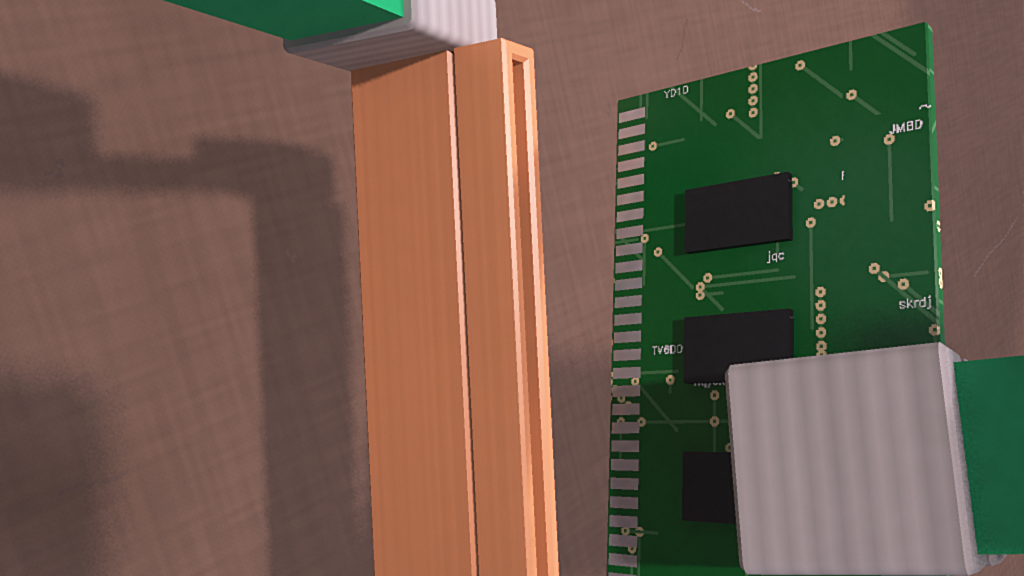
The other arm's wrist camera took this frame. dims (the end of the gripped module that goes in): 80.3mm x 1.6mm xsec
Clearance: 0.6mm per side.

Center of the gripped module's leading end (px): (612, 445)
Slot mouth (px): (537, 411)
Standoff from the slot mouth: 9.3 mm
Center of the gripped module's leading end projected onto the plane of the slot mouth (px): (541, 442)
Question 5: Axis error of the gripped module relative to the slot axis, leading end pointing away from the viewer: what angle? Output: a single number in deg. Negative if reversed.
7.6
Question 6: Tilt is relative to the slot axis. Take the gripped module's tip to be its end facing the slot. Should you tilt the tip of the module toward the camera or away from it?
toward
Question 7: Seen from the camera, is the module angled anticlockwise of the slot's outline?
No
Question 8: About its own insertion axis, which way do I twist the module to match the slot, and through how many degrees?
Counterclockwise, through 11.5 degrees.
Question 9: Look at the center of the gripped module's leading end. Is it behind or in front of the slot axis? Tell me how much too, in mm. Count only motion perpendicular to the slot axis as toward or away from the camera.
1.0 mm behind
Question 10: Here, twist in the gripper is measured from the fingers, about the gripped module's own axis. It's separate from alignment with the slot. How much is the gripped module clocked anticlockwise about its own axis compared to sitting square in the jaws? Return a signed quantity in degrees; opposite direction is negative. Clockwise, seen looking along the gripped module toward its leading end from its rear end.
-0.9
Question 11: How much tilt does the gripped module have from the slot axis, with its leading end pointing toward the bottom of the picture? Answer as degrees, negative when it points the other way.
1.7
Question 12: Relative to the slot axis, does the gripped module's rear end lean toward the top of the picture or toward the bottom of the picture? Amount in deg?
1.7° up
